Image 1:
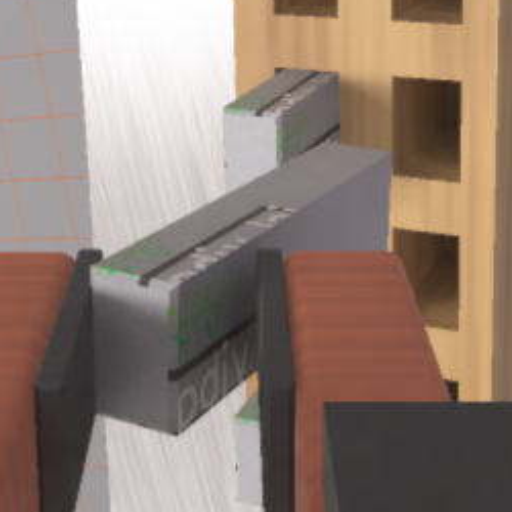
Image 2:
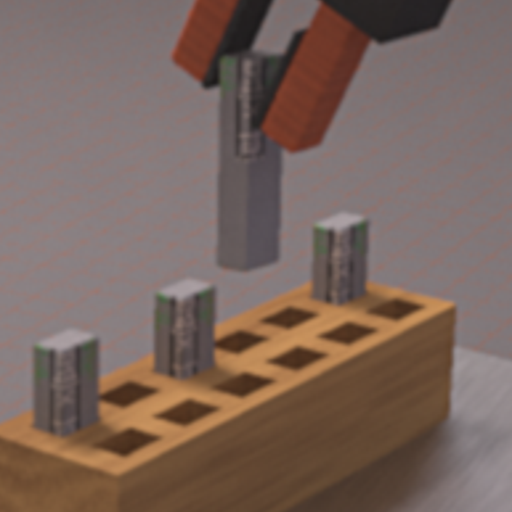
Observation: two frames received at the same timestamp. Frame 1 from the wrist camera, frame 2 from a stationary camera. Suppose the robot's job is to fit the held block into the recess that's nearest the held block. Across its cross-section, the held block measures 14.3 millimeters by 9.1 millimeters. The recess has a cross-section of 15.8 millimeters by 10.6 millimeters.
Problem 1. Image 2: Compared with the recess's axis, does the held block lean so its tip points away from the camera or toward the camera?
toward

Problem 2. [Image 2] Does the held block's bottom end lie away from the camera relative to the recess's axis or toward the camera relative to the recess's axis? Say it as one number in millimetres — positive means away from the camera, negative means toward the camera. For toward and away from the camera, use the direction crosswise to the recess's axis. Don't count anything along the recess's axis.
0

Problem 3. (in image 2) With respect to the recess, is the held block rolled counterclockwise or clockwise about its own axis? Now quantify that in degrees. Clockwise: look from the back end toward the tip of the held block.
clockwise, 1°

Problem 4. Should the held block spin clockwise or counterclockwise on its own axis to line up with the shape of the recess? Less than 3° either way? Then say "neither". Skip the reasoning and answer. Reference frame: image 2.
neither
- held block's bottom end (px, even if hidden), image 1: (357, 200)
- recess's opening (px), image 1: (426, 129)
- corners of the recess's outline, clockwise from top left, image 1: (391, 75), (461, 80), (460, 183), (392, 175)
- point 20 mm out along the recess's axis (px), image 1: (385, 170)
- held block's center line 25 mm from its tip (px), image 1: (270, 258)
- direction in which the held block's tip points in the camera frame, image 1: [0.48, -0.16, 0.86]
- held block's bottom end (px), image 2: (248, 265)
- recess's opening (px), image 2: (243, 384)
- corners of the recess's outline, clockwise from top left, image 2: (208, 388), (244, 371), (278, 380), (242, 398)
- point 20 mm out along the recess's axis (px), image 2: (245, 311)
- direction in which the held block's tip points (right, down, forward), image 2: [0.00, 0.96, 0.27]
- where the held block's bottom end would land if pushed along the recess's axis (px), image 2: (244, 384)
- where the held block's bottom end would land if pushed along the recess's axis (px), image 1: (427, 129)
